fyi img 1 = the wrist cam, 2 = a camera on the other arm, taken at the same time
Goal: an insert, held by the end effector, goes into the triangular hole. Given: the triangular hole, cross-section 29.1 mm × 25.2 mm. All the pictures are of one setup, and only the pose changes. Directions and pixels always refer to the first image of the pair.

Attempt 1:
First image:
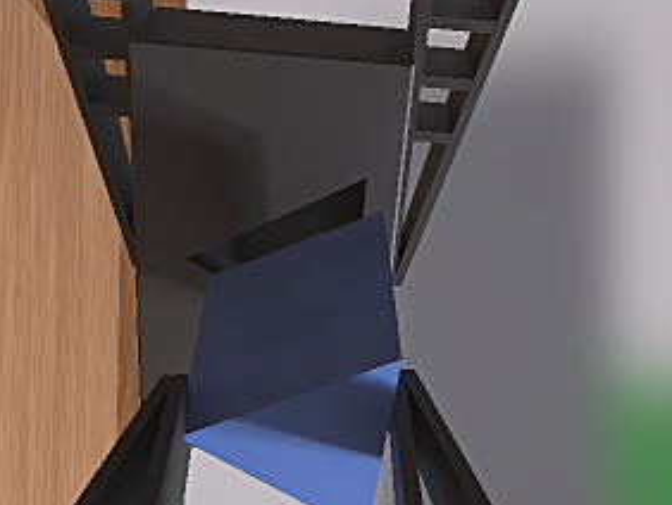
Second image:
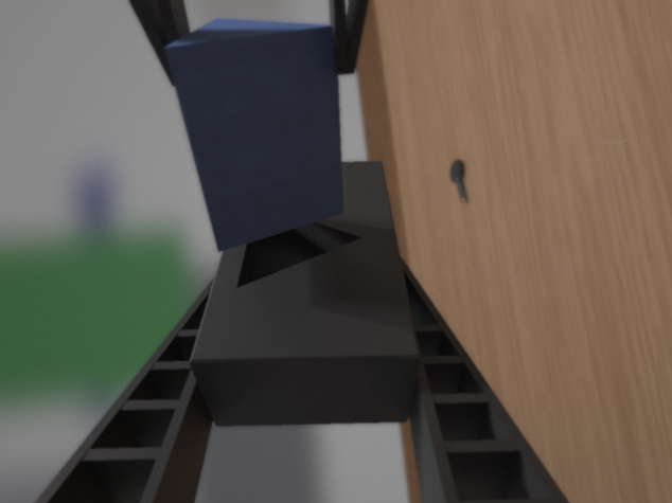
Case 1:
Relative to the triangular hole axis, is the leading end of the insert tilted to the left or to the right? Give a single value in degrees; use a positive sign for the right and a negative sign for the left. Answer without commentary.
-1.7
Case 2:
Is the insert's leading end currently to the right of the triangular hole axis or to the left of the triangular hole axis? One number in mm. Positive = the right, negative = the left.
2.4
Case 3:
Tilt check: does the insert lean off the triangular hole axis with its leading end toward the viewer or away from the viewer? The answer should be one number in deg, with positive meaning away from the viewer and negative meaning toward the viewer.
-4.3
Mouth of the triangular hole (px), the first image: (301, 266)

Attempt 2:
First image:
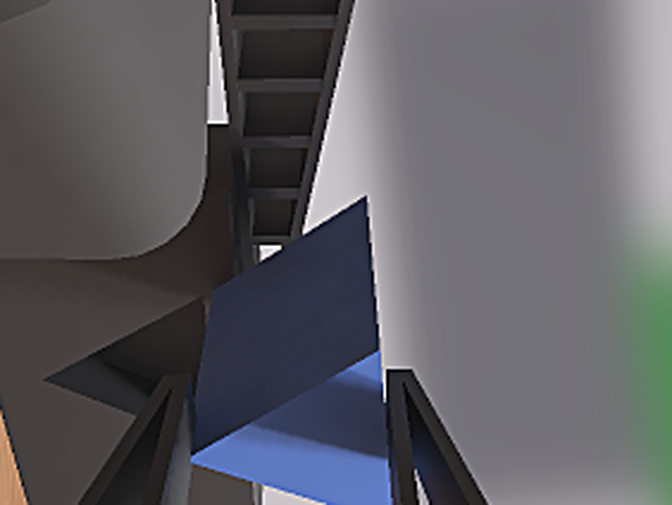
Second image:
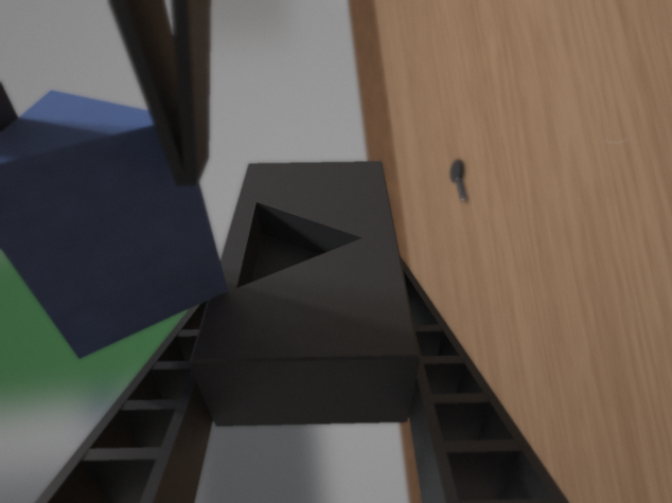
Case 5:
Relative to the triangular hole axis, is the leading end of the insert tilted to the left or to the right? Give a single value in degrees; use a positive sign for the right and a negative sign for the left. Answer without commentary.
0.0
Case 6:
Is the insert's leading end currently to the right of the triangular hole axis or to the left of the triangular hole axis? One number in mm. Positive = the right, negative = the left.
21.6
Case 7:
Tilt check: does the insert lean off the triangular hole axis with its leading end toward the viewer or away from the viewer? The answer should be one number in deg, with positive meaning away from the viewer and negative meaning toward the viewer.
0.0
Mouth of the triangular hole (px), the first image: (156, 377)

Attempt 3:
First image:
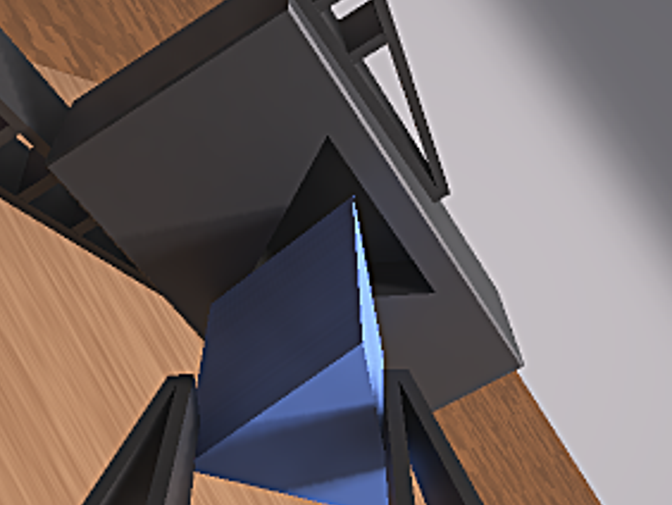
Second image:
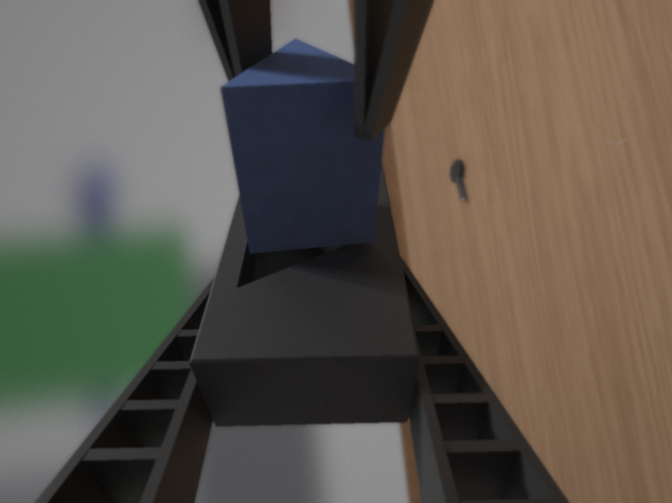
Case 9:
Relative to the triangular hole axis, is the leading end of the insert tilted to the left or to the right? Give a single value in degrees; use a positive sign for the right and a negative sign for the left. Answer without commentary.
2.1
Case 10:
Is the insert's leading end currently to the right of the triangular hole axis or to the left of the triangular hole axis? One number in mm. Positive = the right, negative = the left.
-2.9
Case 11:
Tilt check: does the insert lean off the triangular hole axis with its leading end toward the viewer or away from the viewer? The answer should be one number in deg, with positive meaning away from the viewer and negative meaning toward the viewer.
1.1
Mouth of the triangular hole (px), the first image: (333, 248)

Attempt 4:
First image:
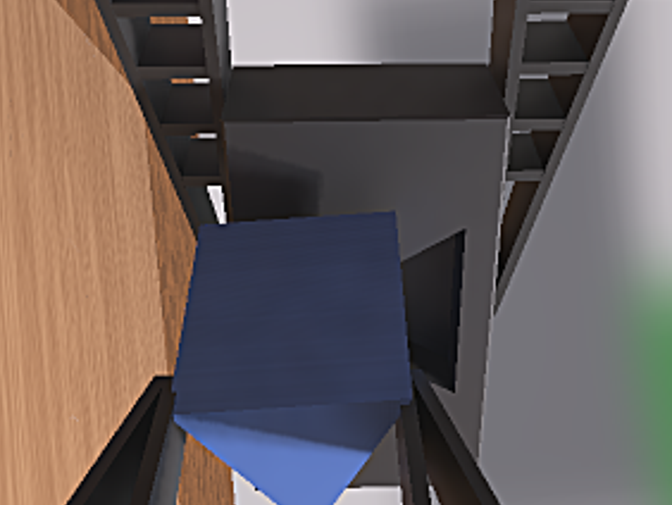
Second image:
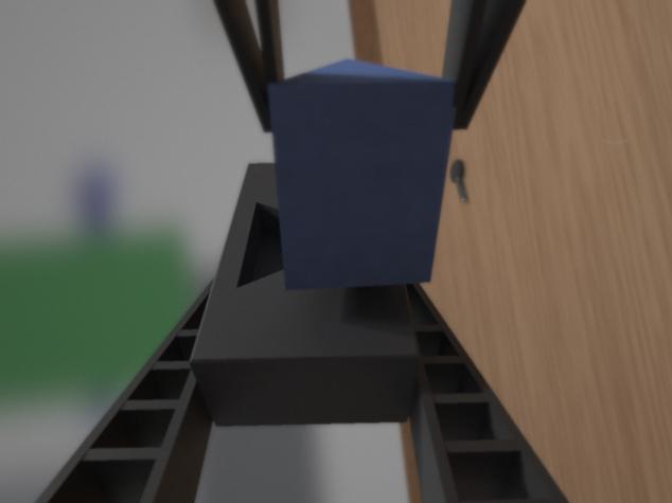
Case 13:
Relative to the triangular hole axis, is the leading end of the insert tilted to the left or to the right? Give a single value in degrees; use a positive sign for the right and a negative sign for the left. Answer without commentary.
1.0
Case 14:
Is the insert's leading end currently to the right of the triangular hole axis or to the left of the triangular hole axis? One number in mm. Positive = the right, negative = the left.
-13.8
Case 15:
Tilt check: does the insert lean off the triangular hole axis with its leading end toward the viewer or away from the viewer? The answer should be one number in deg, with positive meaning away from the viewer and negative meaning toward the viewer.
-8.6
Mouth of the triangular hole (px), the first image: (403, 316)

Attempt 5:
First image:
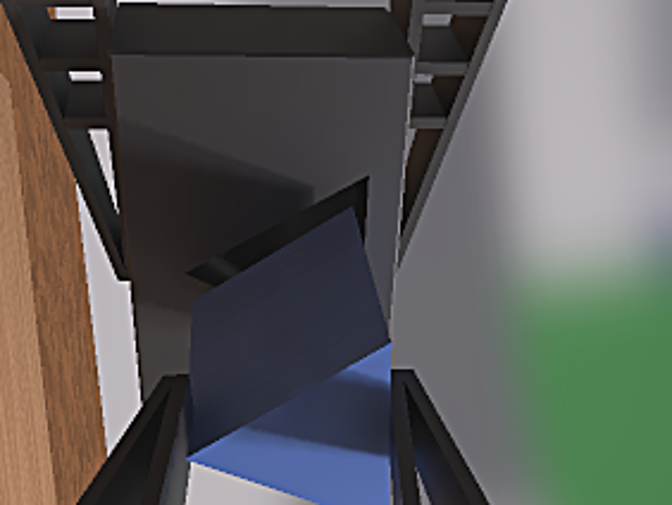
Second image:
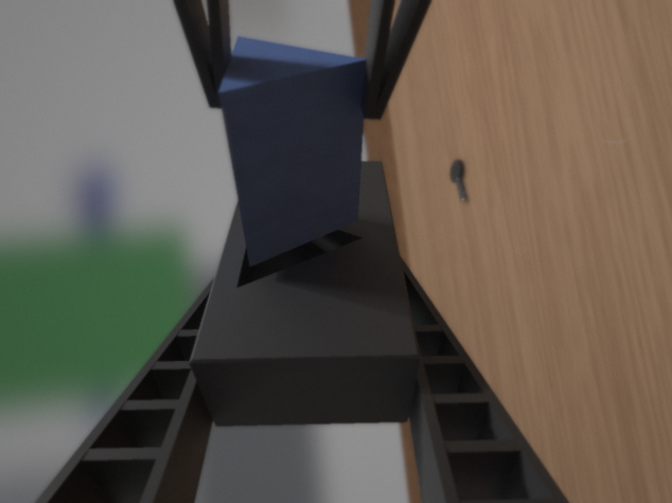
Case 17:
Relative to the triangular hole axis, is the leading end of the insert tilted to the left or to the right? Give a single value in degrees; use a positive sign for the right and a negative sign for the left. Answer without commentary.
1.1
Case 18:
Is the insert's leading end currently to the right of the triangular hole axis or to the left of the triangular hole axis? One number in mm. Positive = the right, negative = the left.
-1.2
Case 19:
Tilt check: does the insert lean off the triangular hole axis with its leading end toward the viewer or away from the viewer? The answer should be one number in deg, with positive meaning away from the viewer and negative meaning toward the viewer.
2.1
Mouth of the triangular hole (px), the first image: (304, 270)

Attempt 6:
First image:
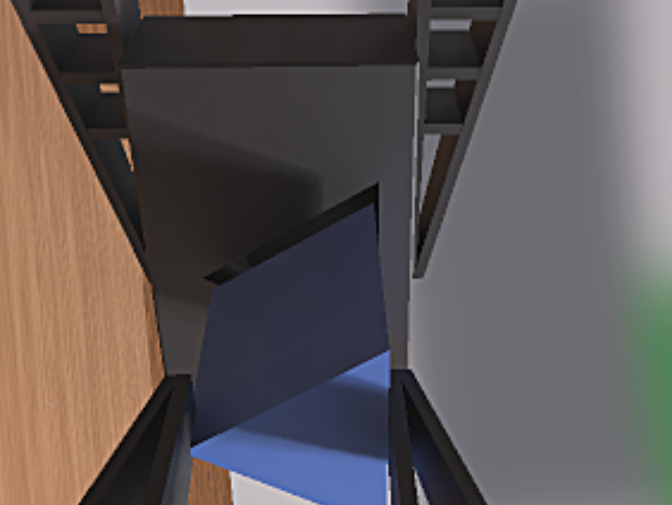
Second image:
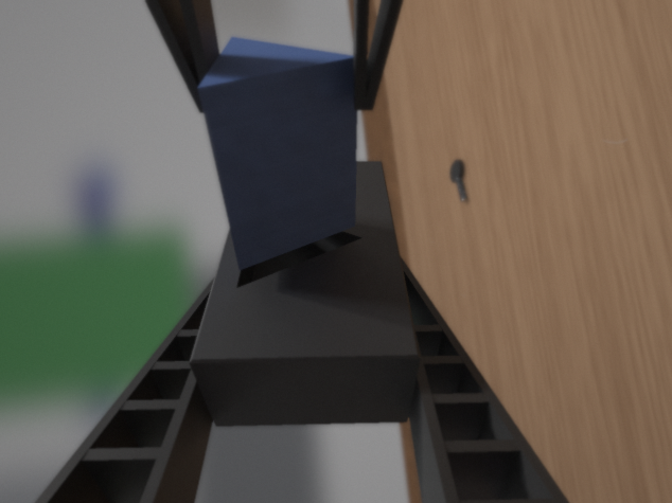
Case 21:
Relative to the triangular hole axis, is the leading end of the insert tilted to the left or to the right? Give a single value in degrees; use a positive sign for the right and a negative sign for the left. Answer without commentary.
0.0
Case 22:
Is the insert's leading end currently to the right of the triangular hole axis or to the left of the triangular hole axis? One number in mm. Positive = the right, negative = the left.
0.0
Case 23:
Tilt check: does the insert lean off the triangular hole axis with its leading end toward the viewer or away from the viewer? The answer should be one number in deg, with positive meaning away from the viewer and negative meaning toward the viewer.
0.0
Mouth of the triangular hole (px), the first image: (320, 275)
